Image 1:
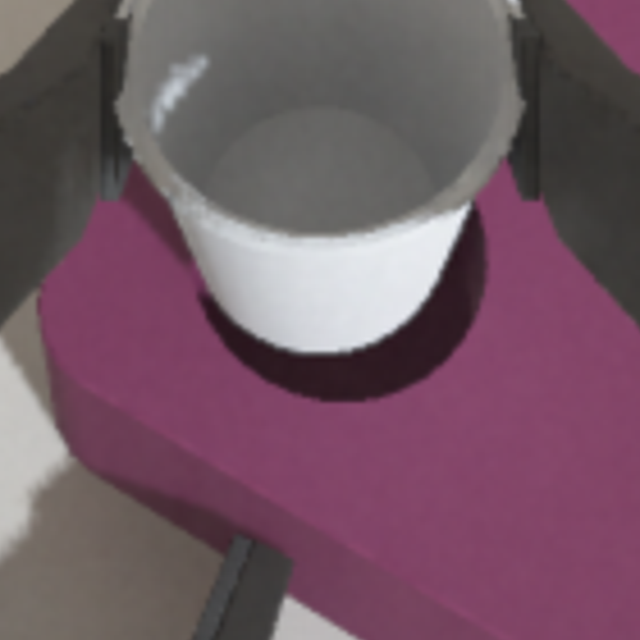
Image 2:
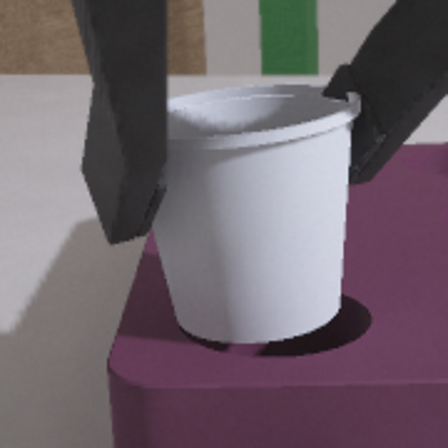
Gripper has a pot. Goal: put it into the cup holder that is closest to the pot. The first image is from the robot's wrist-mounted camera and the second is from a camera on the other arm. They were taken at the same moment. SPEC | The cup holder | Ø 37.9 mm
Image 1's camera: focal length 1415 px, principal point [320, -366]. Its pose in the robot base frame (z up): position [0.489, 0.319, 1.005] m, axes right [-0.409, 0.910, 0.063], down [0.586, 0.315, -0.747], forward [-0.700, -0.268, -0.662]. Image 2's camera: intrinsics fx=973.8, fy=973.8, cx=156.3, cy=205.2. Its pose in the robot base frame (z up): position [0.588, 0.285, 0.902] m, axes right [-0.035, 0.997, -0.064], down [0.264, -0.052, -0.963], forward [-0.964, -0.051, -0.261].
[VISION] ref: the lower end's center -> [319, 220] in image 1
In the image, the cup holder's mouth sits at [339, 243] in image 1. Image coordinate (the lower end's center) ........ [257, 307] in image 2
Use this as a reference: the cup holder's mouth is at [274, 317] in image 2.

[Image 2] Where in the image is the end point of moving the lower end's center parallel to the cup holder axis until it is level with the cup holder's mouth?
[257, 317]

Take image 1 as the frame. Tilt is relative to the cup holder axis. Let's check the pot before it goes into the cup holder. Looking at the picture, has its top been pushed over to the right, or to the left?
Left

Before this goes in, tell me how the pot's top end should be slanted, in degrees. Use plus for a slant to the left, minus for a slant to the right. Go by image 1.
-3.6°

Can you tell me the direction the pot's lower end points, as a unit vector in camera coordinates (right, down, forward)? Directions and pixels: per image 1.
[0.00, 0.75, 0.66]

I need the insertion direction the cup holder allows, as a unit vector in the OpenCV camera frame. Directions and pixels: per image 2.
[0.06, 0.96, 0.26]

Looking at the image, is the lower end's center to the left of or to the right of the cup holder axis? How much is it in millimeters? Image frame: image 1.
left, 2.8 mm

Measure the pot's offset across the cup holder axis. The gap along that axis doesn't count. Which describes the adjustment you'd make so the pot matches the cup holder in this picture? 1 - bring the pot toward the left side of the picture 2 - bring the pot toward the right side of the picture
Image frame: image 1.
2

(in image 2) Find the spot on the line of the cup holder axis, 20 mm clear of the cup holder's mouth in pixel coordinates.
[270, 221]

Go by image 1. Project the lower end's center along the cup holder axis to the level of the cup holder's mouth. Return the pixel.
[319, 227]

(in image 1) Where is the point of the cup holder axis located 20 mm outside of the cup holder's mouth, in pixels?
[351, 164]

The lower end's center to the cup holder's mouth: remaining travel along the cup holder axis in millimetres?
2.0 mm

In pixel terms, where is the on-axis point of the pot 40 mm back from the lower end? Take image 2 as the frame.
[237, 110]

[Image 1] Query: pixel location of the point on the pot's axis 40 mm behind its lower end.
[319, 44]
